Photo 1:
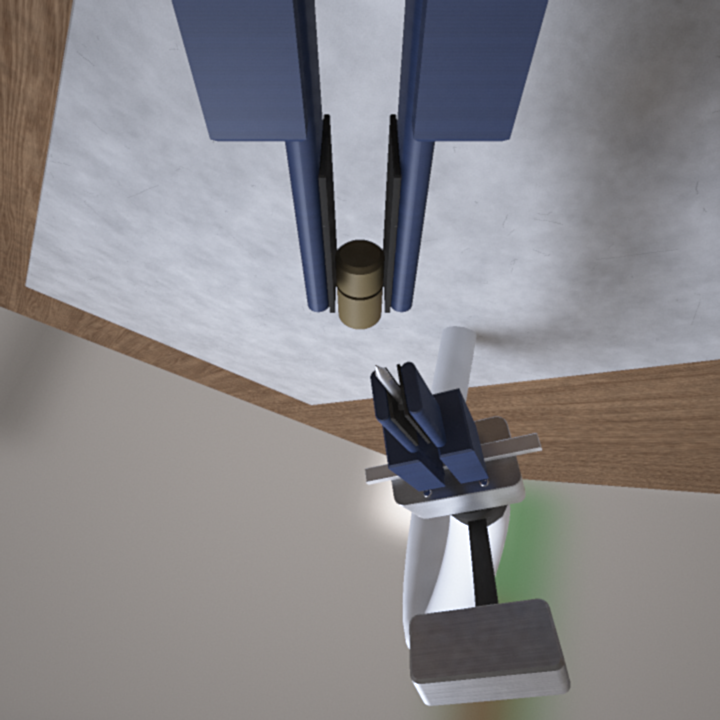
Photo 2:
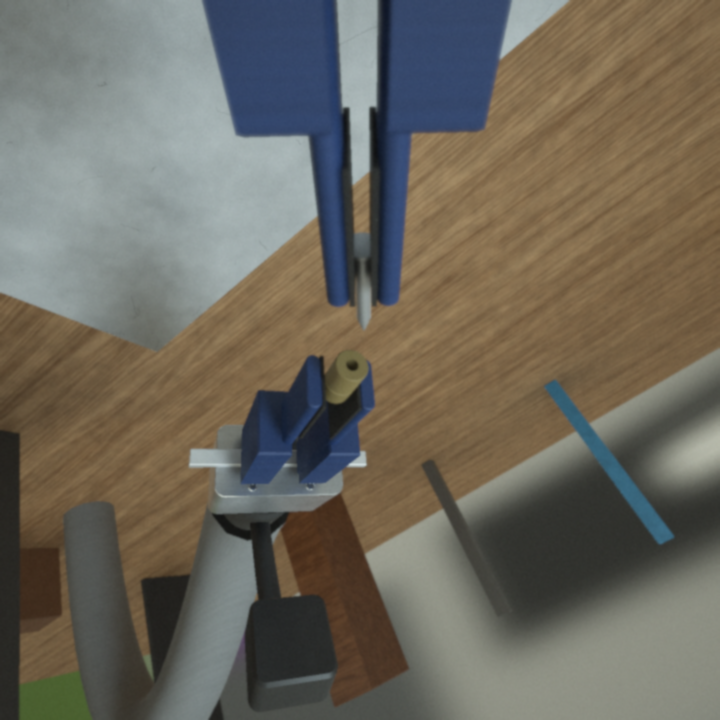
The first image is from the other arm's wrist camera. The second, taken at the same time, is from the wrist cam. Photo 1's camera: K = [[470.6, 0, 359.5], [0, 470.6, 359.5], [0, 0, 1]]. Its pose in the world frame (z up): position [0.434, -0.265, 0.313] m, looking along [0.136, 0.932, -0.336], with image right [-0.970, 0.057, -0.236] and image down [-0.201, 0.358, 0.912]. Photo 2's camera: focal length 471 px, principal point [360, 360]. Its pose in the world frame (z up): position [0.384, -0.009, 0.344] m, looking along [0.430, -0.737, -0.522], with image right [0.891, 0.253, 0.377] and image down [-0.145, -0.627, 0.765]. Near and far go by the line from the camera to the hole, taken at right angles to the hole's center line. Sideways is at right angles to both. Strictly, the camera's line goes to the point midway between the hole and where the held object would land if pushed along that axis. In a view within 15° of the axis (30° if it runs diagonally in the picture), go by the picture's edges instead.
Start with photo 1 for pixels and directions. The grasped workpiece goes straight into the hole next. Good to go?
Not yet. Swing the grasped workpiece's back end 20° to the left and 9° toward the viewer, pivoting on its leading end. Move the grasped workpiece 5.5 mm to the left and 0.7 mm away from the viewer. Then guide it straight in.
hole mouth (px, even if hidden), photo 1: [359, 313]
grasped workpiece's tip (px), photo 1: [375, 365]
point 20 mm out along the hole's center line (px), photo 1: [359, 351]
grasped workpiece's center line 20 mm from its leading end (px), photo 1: [392, 386]
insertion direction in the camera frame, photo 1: [0.00, -0.56, -0.83]
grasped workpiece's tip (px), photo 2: [363, 329]
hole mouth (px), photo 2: [352, 365]
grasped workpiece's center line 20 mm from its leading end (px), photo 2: [362, 286]
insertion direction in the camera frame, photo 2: [-0.33, 0.43, 0.84]
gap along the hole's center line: 27.1 mm
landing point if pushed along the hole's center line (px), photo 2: [338, 366]
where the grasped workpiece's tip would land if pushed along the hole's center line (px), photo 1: [378, 315]
